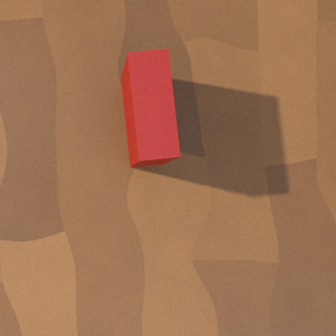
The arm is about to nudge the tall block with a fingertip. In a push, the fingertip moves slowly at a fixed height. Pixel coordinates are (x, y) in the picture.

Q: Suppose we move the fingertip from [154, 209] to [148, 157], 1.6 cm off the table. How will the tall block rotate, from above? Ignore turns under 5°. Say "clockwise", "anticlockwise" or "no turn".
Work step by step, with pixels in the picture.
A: In the picture, it goes mostly up.
The center of mass is at [147, 113]. Projected to the push's height, it's at [144, 118].
The push's line passes through the center of mass.
Pushing up, through the center of mass, slides it with almost no turn.
Answer: no turn
